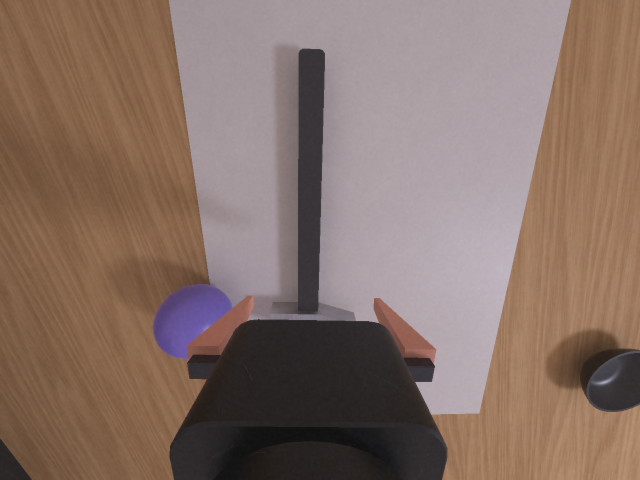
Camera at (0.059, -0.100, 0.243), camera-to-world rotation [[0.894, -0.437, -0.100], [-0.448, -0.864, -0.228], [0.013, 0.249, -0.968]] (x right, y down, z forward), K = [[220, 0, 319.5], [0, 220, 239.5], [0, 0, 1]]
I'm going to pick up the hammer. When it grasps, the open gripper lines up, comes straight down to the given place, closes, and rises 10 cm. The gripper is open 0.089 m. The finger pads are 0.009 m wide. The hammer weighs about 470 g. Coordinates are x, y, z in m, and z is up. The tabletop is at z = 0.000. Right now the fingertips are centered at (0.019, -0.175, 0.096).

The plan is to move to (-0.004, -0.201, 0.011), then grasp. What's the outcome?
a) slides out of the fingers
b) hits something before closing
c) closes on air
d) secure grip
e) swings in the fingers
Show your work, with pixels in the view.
Open fingertips: (268, 288) and (346, 290)
Their height above the table: 0.011 m
Way in: clear.
The fingers overlap it by 0.008 m from their tips.
Width at the pads: 0.022 m
Once gripped, the pads press on it head-on.
Weight: about 470 g
Center of mass: (305, 302), 0.016 m horizontally from the middle of where it's gripped
The pads can hold that.
Answer: d
